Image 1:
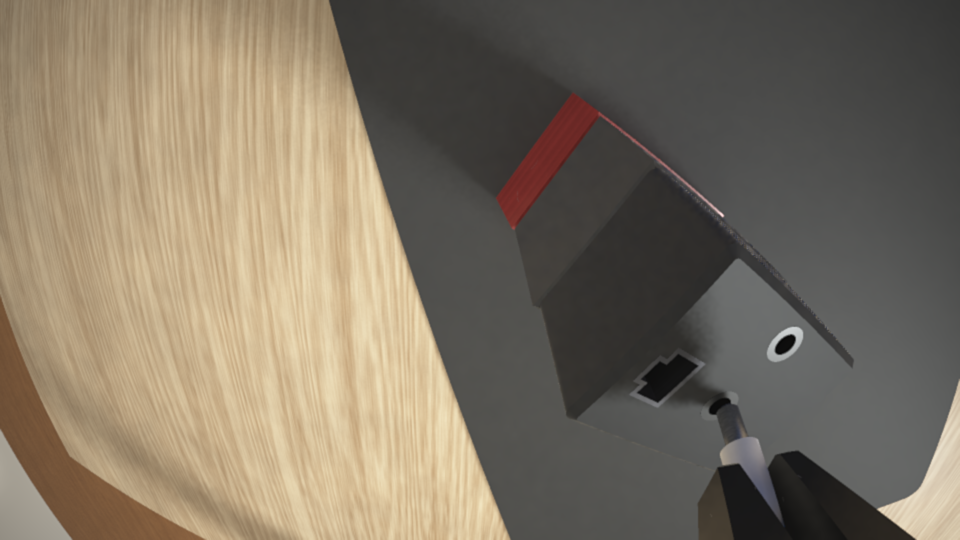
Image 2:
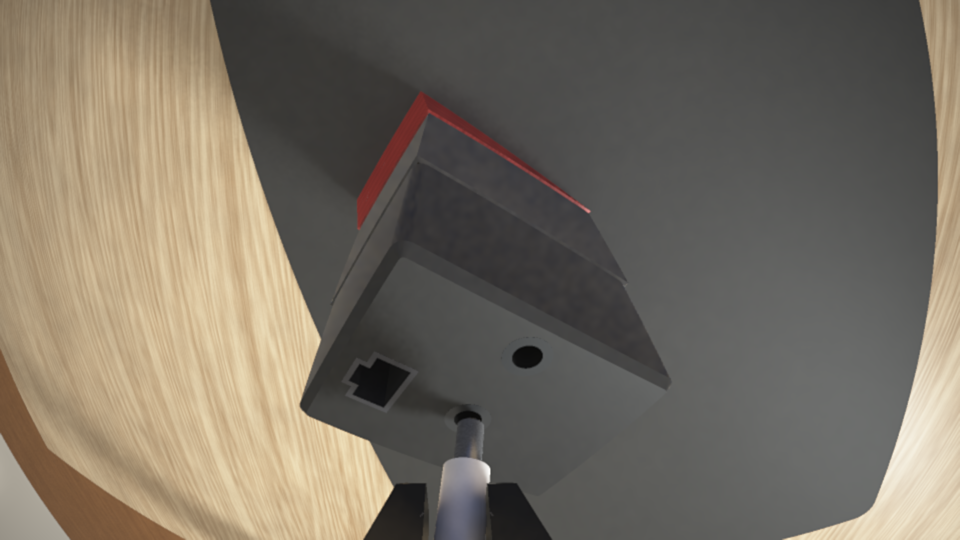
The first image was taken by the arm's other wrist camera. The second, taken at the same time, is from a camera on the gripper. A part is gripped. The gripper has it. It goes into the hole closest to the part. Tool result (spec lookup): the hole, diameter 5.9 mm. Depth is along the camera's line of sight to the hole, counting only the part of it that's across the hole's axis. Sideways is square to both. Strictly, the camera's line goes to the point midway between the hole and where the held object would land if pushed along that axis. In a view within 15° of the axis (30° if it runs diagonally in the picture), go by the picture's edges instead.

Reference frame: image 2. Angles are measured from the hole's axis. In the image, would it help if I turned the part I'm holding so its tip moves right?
No
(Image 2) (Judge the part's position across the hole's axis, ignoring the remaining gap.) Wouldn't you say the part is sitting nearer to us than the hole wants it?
Yes
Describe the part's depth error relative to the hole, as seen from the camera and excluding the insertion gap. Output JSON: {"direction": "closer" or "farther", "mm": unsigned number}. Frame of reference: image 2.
{"direction": "closer", "mm": 1.0}
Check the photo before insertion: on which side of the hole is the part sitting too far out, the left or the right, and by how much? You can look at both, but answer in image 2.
The right, 0.7 mm
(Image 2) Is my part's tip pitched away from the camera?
No.
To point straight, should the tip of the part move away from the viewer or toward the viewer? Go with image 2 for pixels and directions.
away
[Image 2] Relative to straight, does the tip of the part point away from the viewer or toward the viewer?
toward
